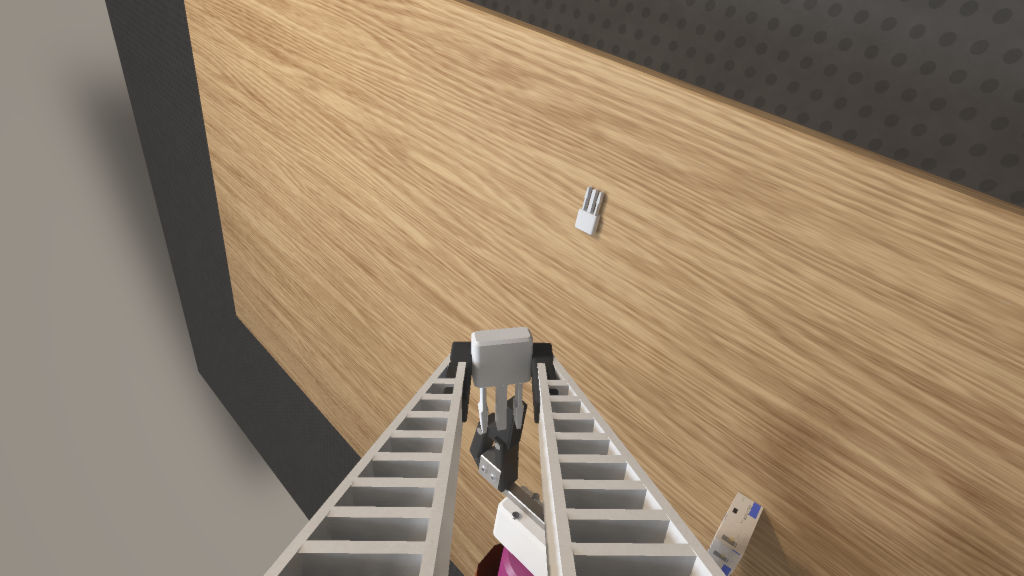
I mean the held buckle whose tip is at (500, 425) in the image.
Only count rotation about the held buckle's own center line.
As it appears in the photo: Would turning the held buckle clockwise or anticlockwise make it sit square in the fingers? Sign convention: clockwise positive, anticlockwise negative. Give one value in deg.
11

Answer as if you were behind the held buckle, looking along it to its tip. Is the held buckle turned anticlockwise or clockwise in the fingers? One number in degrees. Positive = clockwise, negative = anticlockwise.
-11

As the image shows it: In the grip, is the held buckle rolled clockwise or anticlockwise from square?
anticlockwise
